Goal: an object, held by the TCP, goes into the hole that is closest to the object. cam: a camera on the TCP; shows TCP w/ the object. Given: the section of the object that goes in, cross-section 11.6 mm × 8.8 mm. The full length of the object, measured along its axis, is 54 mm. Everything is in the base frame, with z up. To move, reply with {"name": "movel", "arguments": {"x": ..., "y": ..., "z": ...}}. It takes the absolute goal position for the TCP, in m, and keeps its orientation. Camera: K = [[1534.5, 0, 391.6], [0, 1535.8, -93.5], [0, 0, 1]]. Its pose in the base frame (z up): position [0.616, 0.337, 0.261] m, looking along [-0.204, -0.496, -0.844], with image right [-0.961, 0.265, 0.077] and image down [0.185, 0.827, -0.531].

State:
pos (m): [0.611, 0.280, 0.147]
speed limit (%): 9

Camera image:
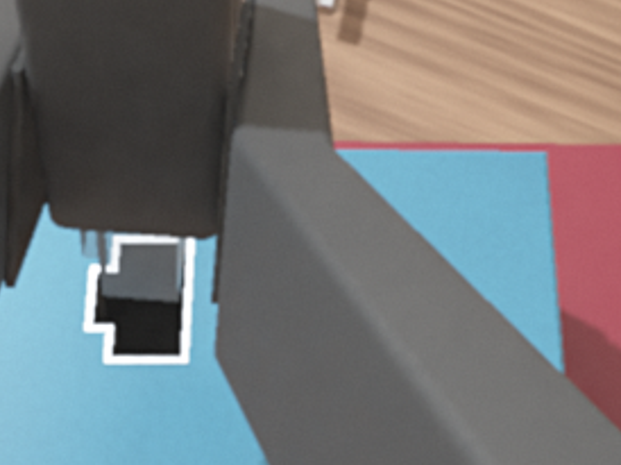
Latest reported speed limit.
9%
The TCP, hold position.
{"name": "movel", "arguments": {"x": 0.611, "y": 0.280, "z": 0.147}}
